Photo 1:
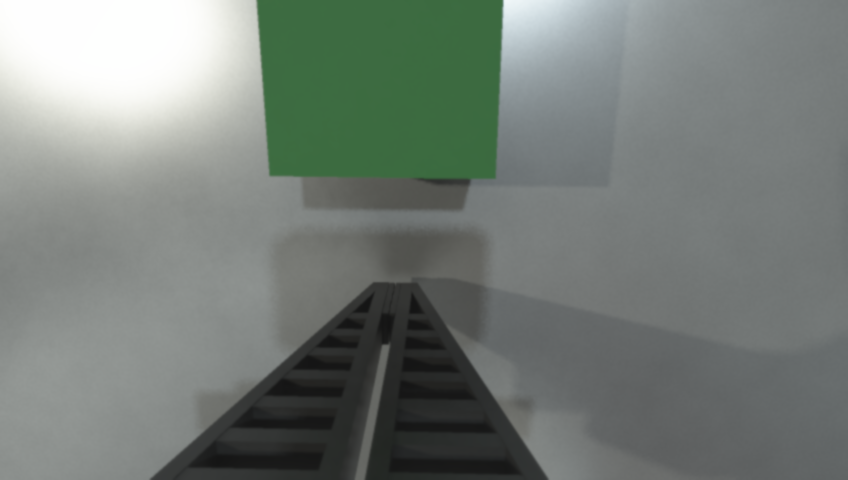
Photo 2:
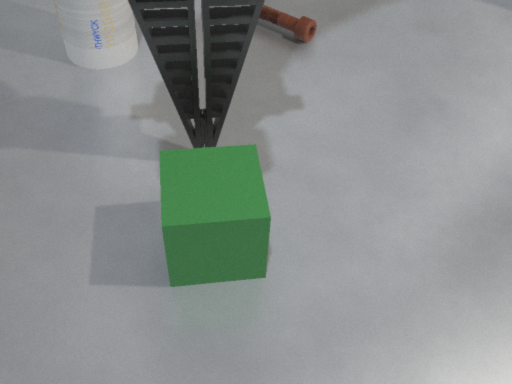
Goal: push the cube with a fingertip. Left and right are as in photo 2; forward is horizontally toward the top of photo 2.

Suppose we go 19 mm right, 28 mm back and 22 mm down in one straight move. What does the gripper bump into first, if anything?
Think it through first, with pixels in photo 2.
Path of the gripper's tip: [204, 142] to [239, 210]
Height above the table: 13 mm to -9 mm
After 24 mm, a finger hits the table at [223, 177].
Answer: The table
